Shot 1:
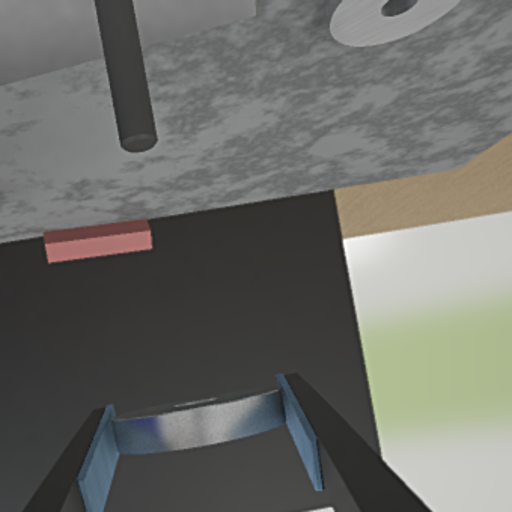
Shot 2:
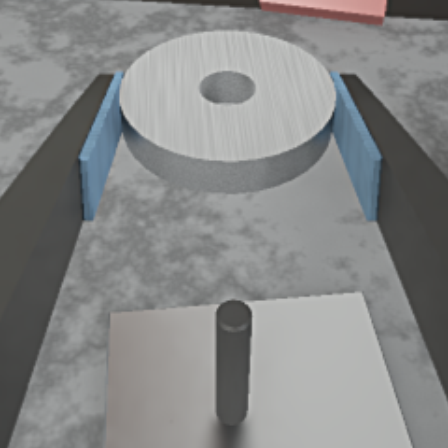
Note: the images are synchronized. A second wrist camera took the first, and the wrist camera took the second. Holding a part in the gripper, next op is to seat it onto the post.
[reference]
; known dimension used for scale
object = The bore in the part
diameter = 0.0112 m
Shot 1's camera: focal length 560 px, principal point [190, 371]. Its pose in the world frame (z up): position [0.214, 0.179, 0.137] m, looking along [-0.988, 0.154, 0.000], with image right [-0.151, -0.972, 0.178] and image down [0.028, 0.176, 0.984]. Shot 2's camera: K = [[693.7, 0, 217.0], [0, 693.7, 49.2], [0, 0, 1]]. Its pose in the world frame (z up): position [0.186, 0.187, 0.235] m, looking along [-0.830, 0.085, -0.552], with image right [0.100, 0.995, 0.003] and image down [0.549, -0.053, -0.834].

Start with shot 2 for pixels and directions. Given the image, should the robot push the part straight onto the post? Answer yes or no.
No. Shift the part 2 mm right and 2 mm to the far side. Then slide it straight on.
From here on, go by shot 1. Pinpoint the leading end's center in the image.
[195, 402]
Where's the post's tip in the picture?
[139, 146]
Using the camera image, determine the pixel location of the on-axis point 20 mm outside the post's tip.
[153, 224]
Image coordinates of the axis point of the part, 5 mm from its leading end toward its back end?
[199, 422]
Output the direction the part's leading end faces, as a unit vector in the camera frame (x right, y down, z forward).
[-0.18, -0.98, 0.00]
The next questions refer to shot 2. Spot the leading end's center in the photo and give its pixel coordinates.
[227, 119]
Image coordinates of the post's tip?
[234, 313]
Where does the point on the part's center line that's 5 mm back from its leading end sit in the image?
[227, 99]
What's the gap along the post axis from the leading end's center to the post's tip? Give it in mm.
66 mm
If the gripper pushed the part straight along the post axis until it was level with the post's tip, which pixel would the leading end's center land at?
[224, 320]
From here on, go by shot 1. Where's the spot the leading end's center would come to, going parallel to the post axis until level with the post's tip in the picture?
[148, 140]
